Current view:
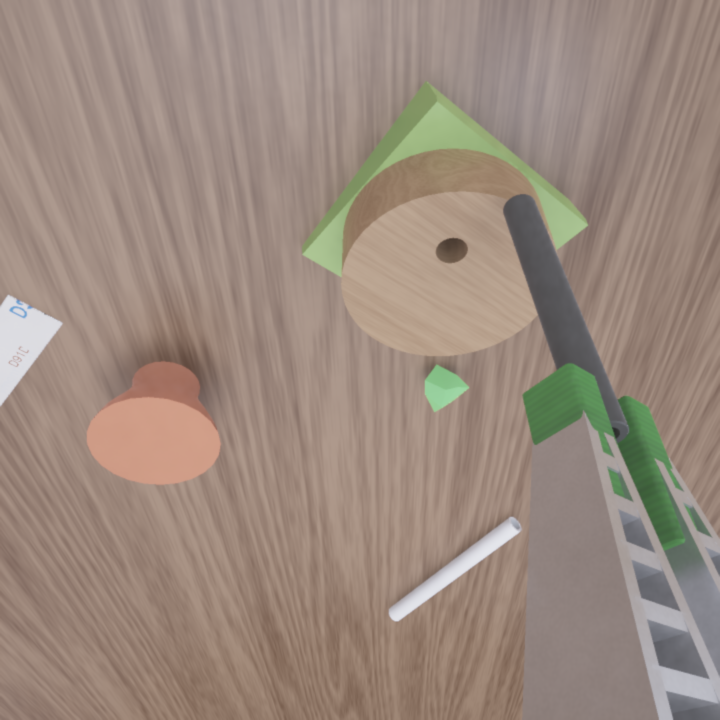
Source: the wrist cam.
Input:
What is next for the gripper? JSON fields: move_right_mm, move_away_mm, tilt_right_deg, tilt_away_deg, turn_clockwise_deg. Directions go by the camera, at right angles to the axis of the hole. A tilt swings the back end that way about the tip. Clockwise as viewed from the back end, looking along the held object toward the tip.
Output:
{"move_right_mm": -25.9, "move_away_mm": 17.3, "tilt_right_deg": -2, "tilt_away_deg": 0, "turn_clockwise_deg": 0}
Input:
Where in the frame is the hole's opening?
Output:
(451, 250)
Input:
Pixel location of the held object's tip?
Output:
(519, 208)
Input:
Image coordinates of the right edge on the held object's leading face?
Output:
(535, 203)
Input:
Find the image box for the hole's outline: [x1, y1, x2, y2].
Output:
[435, 237, 467, 263]
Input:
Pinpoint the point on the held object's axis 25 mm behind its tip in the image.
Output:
(536, 254)
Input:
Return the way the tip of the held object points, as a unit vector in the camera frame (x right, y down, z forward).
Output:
[-0.04, -0.74, 0.67]
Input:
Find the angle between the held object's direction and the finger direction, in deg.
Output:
2
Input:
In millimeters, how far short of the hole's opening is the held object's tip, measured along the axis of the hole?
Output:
8 mm
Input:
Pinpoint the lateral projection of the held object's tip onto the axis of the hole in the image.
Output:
(454, 265)
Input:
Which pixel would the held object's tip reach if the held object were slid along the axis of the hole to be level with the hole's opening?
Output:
(515, 193)
